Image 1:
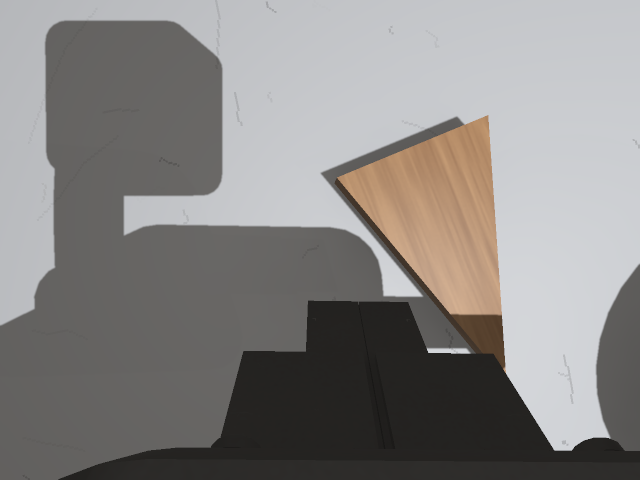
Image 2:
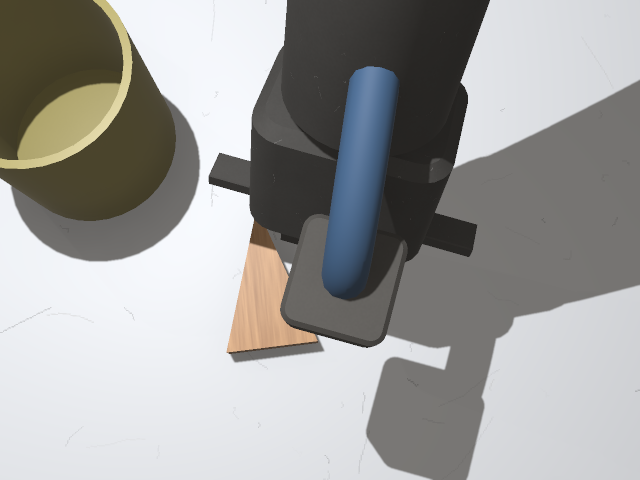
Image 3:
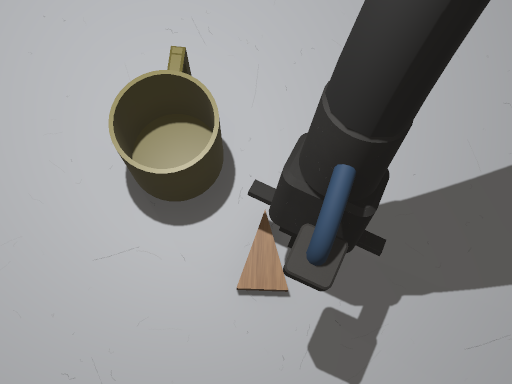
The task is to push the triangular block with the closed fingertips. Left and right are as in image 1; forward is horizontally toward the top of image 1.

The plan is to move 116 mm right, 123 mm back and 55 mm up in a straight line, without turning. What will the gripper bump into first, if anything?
Nothing
